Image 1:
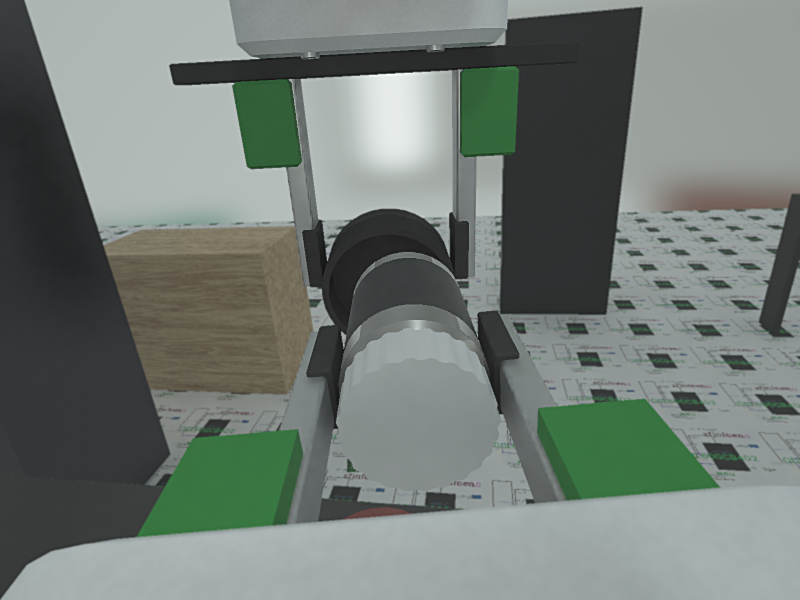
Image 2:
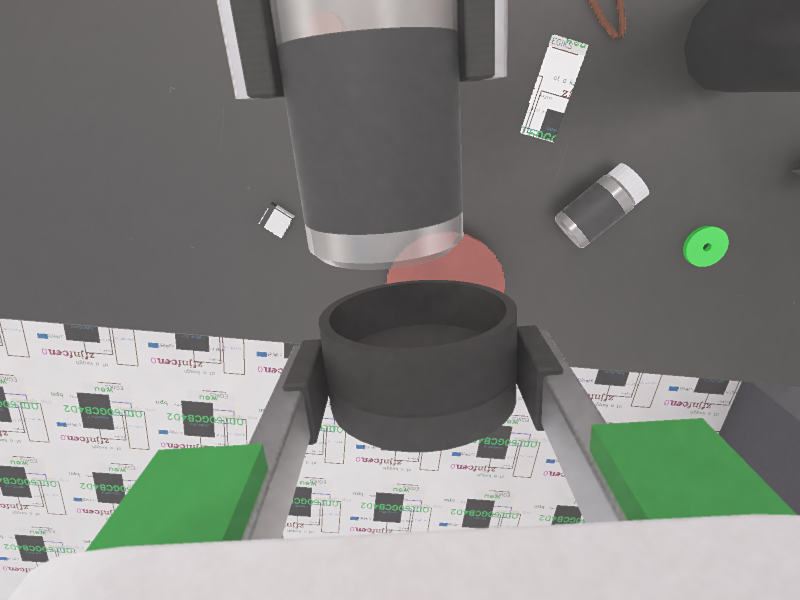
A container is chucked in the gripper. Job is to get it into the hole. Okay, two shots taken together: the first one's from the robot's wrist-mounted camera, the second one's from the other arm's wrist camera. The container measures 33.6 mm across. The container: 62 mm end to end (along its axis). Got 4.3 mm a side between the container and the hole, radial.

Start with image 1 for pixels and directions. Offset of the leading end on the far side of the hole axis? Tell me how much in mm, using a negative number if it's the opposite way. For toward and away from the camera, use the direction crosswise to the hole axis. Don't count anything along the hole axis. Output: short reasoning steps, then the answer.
Image 1: leading end at (406, 301), hole at (389, 292)
Image 2: leading end at (386, 247), hole at (416, 309)
Let g be the gap along the axis, d the offset away from image 1's camera, and s the offset to the right in image 1
s ≈ 5.6 mm
In image 1 it looks 2.9 mm out along the axis: 0.43 g + 0.9 d - 0.04 s = 2.9
In image 2 it looks 14.2 mm out along the axis: 0.93 g + 0.36 d = 14.2
Solving: g = 17.1 mm, d = -4.7 mm
Answer: -4.7
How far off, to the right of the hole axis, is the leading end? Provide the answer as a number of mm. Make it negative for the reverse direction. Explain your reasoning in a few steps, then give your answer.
Leading end at (406, 301), hole at (389, 292)
Gap along the axis ≈ 17.0 mm
Pushed straight in, it lands at (404, 279)
Its miss has a component of 16.1 px right
Scale that way ≈ 2.88 px/mm
Offset = 16.1 / 2.88 = 5.6 mm
Answer: 5.6
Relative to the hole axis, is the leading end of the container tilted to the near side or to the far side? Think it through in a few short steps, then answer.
If it were straight, the container would be seen about 27° from end-on
It's seen about 24° from end-on
Its rear end leans 27 - 24 = 3° to the near side, so its leading end points to the far side
Answer: Far side
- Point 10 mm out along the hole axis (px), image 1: (389, 305)
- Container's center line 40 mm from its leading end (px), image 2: (368, 42)
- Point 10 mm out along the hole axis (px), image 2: (414, 269)
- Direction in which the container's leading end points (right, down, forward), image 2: [0.08, 0.92, 0.39]
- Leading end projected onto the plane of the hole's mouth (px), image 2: (393, 318)
